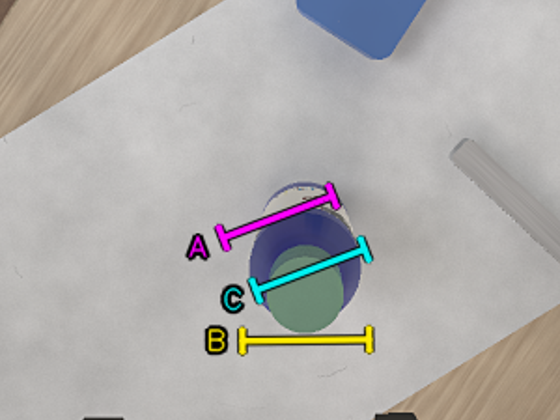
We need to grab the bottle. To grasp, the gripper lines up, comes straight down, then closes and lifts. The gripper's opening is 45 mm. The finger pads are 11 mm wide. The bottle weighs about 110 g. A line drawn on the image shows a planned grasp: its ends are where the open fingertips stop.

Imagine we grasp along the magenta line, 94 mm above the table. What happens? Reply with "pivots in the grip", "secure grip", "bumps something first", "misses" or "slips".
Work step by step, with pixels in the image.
Open fingertips: (222, 237) and (332, 196)
Way in: clear.
Between the pads: nothing. They close 8 mm to the side of it.
Answer: misses
